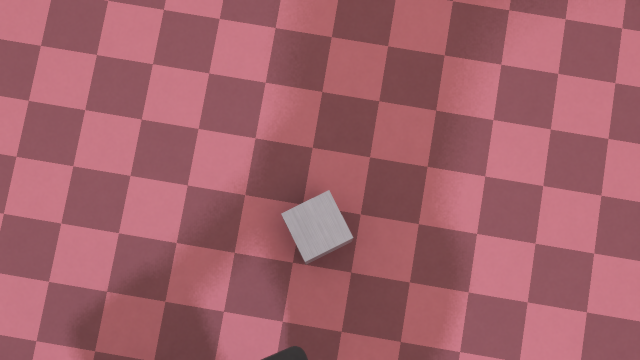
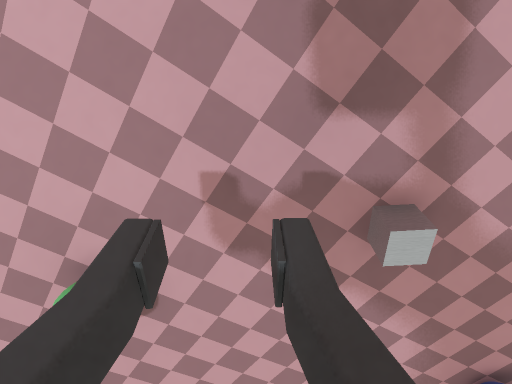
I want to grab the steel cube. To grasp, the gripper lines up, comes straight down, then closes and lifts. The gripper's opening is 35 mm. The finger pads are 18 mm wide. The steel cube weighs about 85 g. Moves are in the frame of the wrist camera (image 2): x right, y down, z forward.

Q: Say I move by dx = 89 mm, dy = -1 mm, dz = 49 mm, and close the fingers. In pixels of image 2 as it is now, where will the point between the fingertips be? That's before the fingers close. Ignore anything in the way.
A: [409, 221]

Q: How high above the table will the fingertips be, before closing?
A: 13 mm

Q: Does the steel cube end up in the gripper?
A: Yes

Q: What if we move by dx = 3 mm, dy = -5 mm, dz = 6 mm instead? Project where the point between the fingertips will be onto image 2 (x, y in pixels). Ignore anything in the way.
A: [229, 224]

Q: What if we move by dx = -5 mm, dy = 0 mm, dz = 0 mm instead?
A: [204, 240]
